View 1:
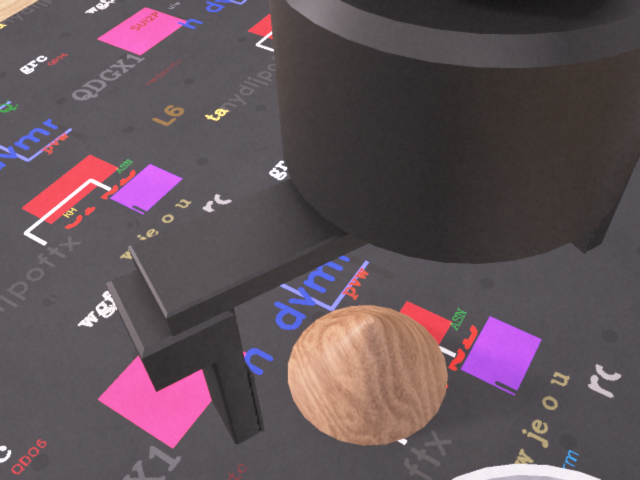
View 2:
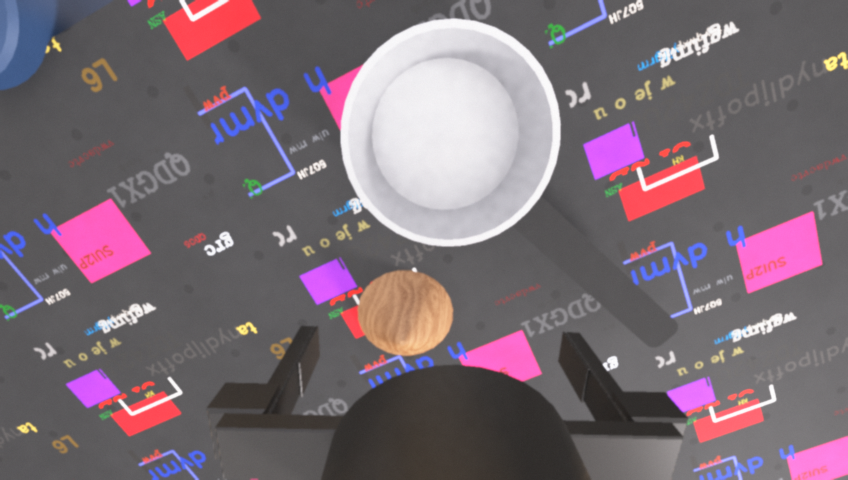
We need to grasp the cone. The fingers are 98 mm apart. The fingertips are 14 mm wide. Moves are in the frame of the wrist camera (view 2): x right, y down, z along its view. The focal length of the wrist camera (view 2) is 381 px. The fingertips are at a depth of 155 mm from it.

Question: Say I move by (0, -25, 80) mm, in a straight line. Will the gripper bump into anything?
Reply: No

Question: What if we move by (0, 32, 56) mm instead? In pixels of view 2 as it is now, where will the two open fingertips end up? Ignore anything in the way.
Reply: (346, 371) and (524, 375)

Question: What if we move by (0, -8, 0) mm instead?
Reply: (319, 320) and (560, 326)
